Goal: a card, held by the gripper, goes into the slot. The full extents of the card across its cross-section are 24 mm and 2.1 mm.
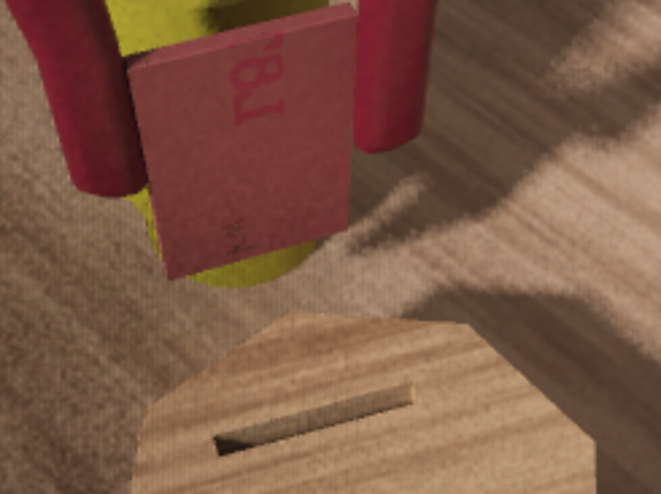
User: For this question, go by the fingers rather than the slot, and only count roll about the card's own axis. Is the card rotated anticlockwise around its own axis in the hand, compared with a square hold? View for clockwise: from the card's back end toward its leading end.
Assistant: Yes

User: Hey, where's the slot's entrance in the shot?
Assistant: [317, 418]

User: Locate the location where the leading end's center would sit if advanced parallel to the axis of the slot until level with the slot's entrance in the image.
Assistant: [258, 257]

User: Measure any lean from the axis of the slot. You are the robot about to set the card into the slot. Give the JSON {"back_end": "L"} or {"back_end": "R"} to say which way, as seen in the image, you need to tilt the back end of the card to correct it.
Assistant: {"back_end": "L"}

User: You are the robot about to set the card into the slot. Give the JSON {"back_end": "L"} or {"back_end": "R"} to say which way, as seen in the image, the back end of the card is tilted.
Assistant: {"back_end": "R"}

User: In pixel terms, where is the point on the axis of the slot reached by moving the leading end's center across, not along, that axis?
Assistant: [317, 412]

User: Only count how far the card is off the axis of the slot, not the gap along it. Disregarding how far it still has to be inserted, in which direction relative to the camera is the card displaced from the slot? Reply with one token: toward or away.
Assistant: away

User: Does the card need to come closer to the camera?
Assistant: Yes.

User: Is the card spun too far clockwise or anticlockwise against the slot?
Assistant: anticlockwise

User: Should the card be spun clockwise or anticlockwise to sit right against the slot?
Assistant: clockwise

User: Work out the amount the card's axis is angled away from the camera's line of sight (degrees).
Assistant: 40

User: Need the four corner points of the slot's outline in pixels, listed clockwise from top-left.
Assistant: [212, 436], [412, 381], [420, 402], [218, 457]

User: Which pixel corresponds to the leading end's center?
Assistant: [257, 250]

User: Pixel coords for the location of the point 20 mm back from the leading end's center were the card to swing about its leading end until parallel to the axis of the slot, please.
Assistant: [242, 128]
